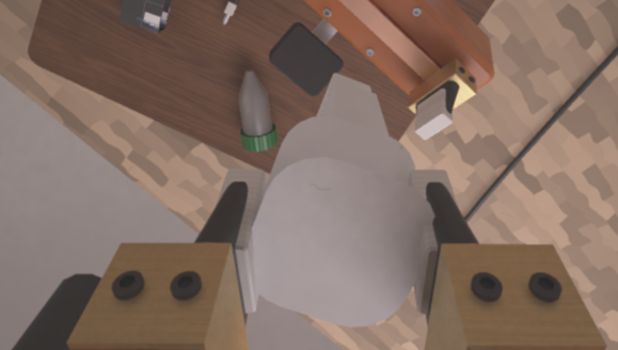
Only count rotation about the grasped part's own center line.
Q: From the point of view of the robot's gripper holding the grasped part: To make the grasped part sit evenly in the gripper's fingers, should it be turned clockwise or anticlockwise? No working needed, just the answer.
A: Anticlockwise
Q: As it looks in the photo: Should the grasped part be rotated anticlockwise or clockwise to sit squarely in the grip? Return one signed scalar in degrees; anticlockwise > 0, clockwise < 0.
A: 21.2
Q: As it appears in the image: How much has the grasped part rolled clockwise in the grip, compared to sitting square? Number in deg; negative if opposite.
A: 21.2
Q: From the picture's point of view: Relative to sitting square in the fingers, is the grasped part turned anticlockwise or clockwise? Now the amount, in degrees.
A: 21.2 deg clockwise
